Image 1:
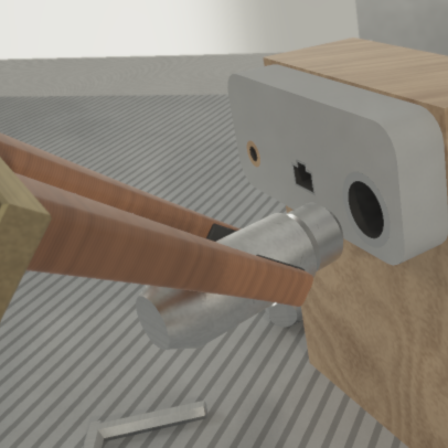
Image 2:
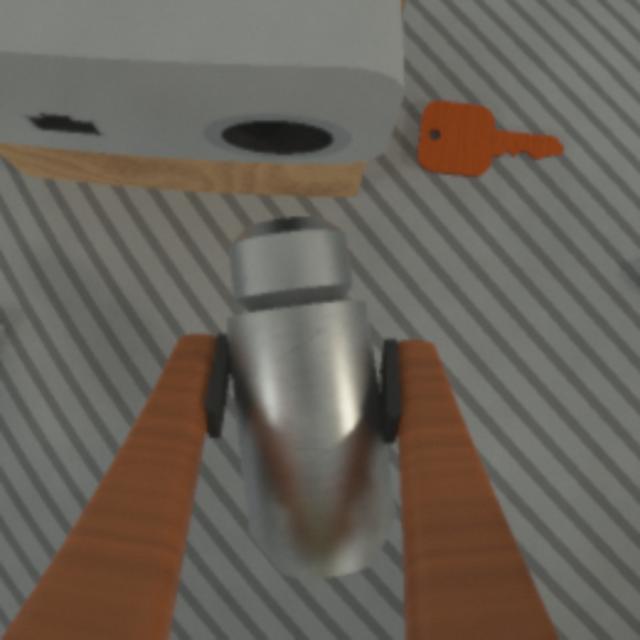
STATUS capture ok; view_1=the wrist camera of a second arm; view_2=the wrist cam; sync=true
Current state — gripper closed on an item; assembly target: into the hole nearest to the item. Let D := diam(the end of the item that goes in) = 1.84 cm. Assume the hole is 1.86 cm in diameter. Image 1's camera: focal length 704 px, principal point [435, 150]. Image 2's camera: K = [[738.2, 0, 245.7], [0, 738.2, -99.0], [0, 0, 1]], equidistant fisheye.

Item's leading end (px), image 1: [328, 228]
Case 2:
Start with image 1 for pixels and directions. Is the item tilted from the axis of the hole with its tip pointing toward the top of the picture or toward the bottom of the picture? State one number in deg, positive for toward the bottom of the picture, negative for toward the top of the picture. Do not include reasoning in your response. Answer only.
-5
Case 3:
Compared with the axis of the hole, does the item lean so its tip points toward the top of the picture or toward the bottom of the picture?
Up
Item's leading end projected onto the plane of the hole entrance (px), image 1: [369, 211]
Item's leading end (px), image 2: [285, 225]
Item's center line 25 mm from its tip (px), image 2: [304, 380]
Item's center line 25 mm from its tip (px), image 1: [257, 266]
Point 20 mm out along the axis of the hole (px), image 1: [308, 232]
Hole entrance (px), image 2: [277, 138]
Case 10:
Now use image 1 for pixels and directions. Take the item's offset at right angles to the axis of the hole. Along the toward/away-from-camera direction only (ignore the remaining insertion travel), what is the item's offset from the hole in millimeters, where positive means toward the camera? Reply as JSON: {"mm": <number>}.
{"mm": 2}
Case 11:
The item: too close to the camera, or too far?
Too close
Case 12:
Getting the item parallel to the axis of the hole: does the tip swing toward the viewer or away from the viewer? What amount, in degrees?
8° toward
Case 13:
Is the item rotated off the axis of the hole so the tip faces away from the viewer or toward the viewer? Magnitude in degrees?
8° away
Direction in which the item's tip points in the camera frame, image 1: [0.64, -0.32, 0.70]
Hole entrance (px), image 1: [365, 209]
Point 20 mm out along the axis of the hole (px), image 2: [270, 257]
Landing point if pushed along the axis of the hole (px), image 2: [289, 138]
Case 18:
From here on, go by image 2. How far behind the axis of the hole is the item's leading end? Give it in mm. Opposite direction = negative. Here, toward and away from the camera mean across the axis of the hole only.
0
